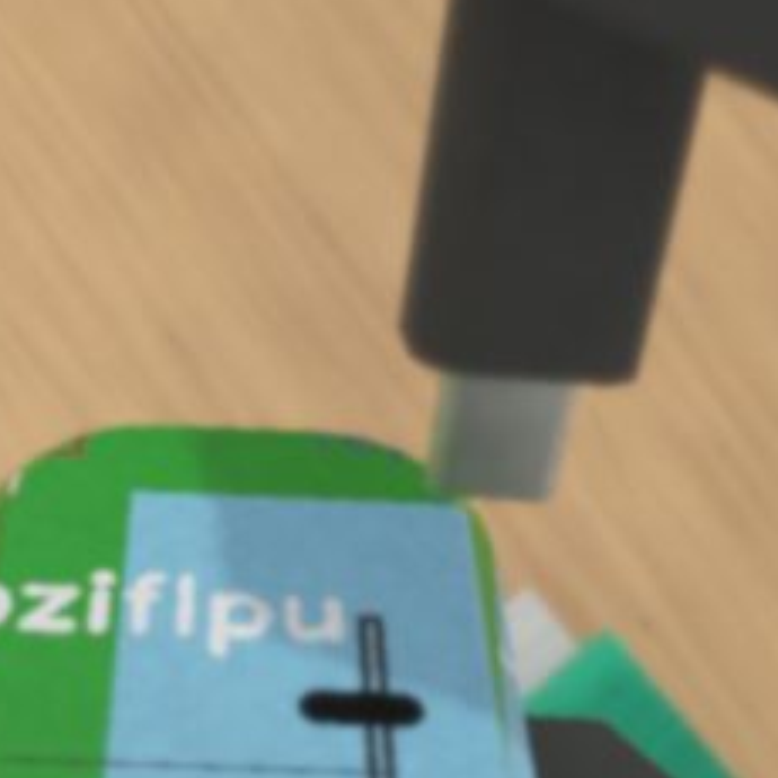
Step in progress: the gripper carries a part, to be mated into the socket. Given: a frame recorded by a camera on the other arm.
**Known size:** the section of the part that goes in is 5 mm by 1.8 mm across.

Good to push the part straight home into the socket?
Not yet. Tilt the part's tail end 13 degrees towards the camera, pivoting on its tip. Shift the part 3.4 mm left and 2.6 mm towards the camera. Then push it straight in.

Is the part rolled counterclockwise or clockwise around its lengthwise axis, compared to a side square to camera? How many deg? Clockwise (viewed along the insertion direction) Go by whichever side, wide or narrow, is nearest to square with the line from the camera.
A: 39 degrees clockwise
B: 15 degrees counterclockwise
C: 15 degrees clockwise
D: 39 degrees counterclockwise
B

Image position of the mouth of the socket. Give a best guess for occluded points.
[361, 708]

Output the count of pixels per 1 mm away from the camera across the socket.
17.8

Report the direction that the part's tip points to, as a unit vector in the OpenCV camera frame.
[-0.09, 0.86, 0.49]

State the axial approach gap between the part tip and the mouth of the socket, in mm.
10.0 mm

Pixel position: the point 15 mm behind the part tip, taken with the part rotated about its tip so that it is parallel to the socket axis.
[564, 106]

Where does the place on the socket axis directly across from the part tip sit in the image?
[388, 518]

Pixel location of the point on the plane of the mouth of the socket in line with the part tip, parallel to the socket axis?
[451, 678]
